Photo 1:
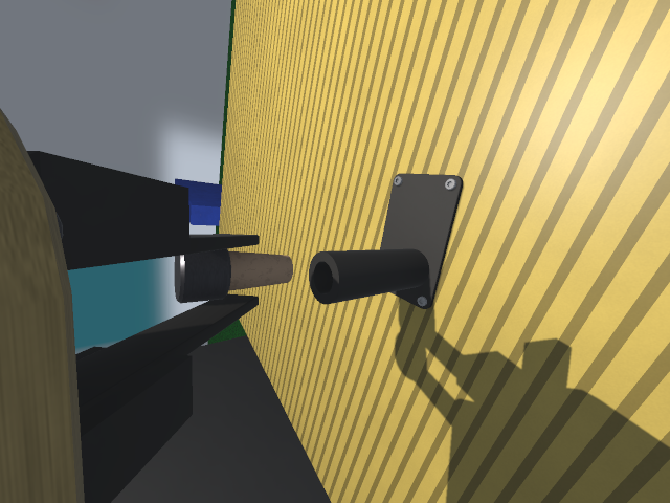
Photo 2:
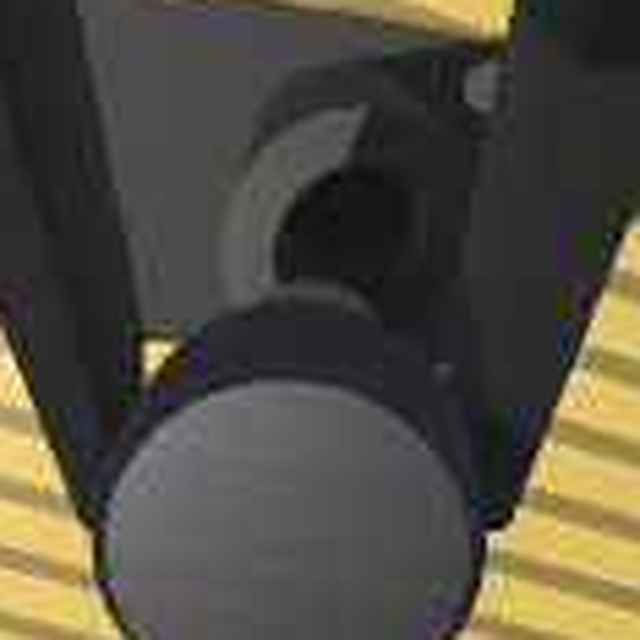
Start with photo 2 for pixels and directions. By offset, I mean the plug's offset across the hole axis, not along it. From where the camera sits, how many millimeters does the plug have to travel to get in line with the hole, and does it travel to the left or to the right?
4.9 mm, to the right
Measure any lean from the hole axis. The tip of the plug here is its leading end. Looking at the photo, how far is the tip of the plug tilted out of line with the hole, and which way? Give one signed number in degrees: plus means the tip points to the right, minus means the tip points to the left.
2°
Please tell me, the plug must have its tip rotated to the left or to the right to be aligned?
To the left.
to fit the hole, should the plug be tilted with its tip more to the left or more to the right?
left
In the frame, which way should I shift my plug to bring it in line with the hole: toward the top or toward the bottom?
top
